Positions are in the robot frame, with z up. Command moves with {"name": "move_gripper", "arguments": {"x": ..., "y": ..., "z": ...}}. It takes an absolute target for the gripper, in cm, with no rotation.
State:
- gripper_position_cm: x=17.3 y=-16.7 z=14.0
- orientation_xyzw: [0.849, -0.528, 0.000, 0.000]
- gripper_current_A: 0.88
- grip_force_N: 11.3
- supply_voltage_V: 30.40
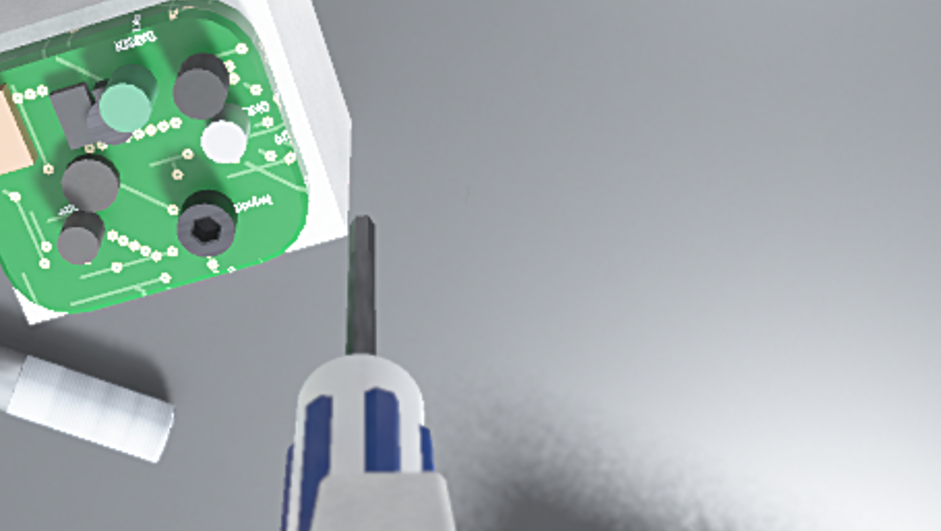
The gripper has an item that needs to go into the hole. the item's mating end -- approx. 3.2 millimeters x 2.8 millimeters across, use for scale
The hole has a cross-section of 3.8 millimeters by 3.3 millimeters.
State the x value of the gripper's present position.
17.3 cm
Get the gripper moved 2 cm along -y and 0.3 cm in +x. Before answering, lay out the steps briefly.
Now at x=17.3 y=-16.7 z=14.0
Move by x=0.3 y=-2.0 z=0.0
x: 17.3 + 0.3 = 17.6
y: -16.7 - 2.0 = -18.7
z: 14.0 + 0.0 = 14.0
So: {"name": "move_gripper", "arguments": {"x": 17.6, "y": -18.7, "z": 14.0}}
